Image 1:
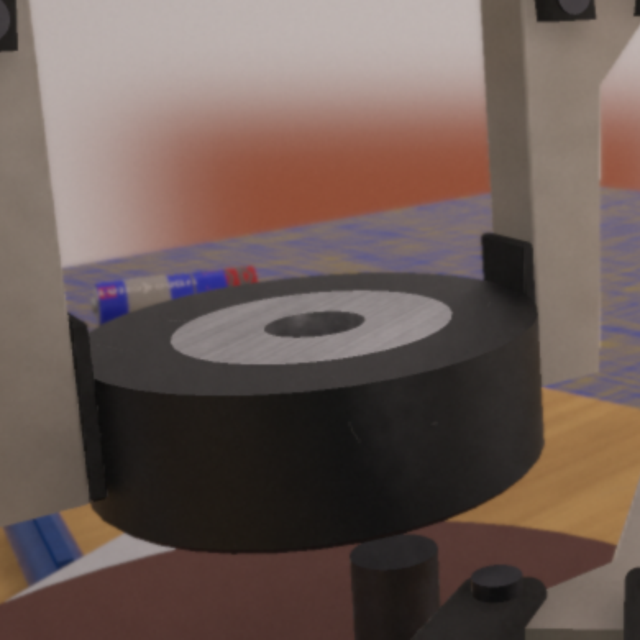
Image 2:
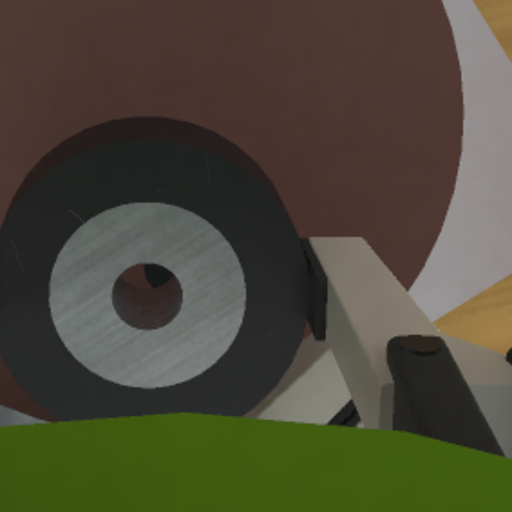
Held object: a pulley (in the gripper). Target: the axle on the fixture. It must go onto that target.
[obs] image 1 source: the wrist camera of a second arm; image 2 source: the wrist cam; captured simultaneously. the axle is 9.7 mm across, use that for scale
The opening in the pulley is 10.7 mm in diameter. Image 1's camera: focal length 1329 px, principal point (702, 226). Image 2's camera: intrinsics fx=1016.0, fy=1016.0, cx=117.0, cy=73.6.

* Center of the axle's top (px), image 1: (394, 551)
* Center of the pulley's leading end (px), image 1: (326, 461)
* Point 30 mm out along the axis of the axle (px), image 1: (380, 290)
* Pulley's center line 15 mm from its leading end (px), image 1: (315, 332)
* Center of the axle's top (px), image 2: (171, 268)
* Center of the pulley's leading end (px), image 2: (146, 258)
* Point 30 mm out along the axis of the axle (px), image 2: (183, 343)
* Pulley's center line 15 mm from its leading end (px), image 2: (147, 294)
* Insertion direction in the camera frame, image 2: [0.00, -0.18, 0.98]
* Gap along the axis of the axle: 10.1 mm
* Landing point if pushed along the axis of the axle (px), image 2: (144, 237)
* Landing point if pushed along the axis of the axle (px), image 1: (332, 547)

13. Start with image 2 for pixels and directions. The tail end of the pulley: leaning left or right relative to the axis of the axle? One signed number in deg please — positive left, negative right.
1.5

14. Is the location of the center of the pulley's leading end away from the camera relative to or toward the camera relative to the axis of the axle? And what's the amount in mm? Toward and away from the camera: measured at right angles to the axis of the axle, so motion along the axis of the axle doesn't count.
Toward, 6.2 mm

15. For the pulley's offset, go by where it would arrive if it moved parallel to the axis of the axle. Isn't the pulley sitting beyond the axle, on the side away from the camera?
No

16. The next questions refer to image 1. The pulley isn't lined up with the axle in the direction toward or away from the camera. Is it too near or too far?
Too far

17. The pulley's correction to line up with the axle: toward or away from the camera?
Toward
